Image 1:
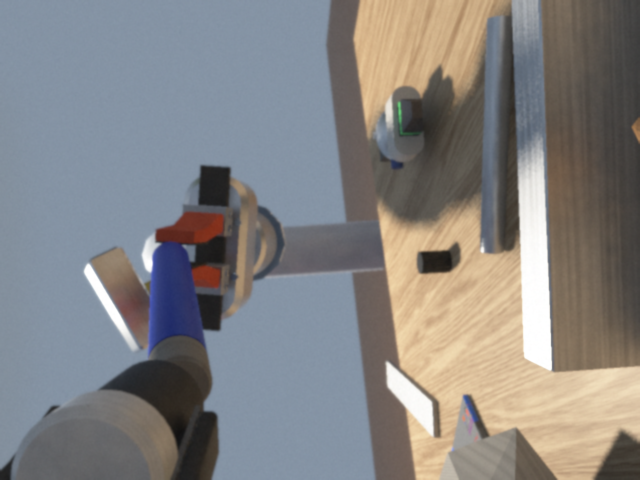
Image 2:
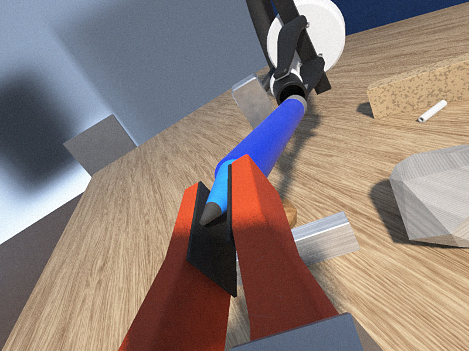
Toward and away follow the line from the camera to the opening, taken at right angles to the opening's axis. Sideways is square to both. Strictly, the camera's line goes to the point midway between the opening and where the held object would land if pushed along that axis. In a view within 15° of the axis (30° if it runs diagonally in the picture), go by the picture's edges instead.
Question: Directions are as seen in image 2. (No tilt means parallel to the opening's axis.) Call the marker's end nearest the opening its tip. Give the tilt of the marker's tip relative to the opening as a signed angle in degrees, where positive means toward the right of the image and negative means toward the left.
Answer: +12.7°
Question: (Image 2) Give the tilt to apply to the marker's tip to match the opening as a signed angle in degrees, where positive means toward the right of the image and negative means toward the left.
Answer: -12.7°
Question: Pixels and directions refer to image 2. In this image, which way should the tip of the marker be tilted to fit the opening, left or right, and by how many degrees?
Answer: Left, 12.7 degrees
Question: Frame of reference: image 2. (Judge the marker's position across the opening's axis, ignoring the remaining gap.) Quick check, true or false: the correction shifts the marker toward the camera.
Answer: True
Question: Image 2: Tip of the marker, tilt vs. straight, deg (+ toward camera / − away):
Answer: -17.0°
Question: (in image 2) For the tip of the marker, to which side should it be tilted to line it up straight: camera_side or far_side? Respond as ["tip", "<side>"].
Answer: ["tip", "camera_side"]
